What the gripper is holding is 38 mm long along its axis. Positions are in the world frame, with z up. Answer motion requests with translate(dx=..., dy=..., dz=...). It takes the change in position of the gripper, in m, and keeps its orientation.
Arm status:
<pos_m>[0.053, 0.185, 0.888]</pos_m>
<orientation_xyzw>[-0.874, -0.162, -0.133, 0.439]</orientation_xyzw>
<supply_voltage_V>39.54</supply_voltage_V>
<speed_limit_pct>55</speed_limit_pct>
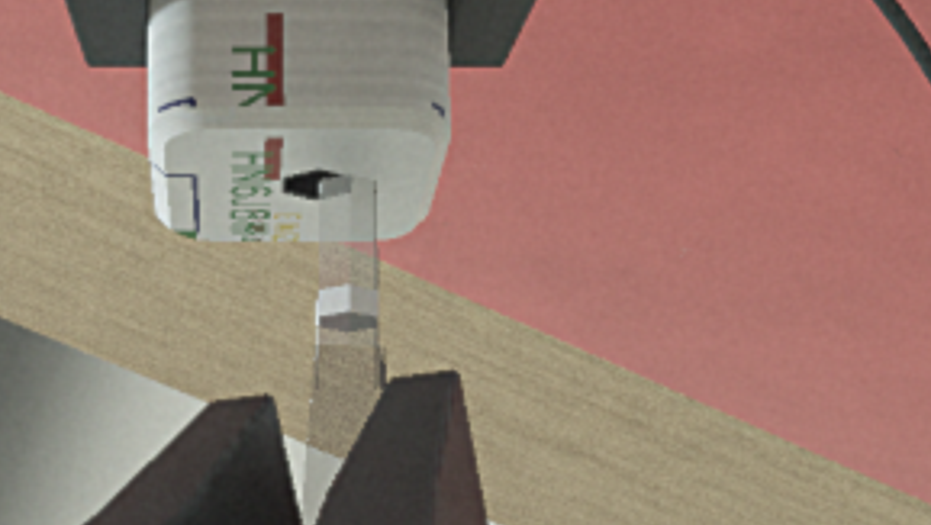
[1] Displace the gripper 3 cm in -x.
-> translate(dx=-0.030, dy=0.000, dz=0.000)
